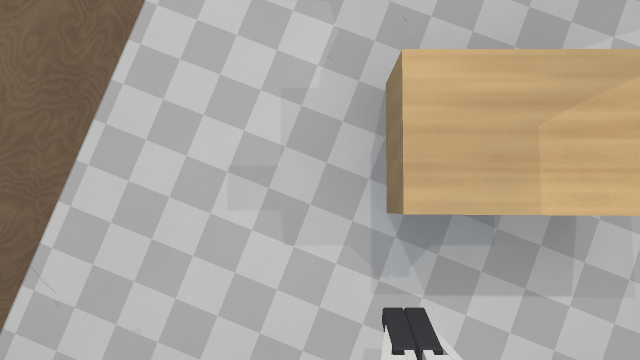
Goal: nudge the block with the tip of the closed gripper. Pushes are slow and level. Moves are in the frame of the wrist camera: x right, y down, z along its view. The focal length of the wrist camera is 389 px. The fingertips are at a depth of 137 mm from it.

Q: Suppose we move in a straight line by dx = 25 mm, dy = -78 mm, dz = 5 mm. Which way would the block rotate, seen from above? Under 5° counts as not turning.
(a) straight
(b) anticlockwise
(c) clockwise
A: c

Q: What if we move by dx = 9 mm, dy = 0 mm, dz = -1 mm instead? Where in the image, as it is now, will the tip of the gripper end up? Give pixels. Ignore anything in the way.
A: [427, 316]

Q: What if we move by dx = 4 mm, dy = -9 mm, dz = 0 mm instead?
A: [414, 291]
